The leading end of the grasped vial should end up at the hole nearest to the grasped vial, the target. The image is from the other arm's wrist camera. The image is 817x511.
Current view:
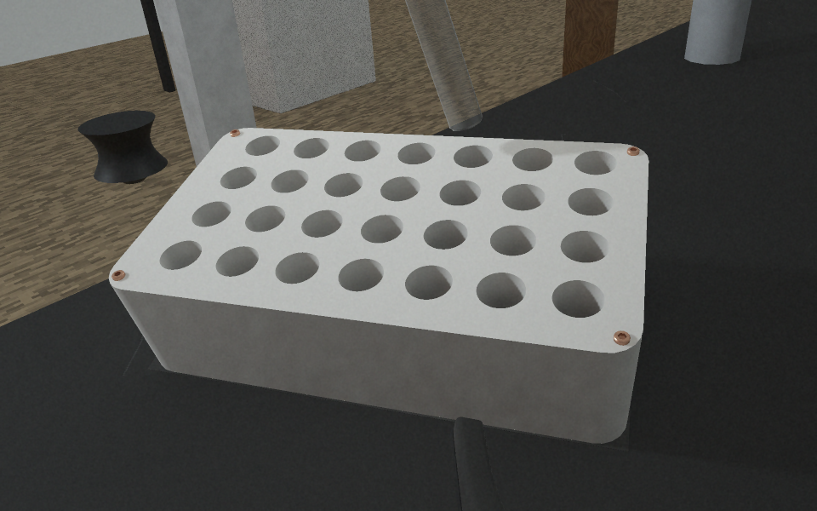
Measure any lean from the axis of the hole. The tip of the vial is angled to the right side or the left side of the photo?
It is angled to the right side.

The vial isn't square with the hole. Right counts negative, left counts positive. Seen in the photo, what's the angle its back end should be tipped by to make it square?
-13.3°

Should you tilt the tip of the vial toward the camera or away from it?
away

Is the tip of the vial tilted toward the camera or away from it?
toward

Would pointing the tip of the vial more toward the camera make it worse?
Yes

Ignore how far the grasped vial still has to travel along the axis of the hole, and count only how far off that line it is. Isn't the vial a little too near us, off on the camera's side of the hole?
No

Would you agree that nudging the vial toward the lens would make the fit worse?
No

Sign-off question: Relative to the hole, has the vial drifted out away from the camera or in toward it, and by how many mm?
Out away from the camera, 4.4 mm

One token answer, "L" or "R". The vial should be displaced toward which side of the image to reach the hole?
R
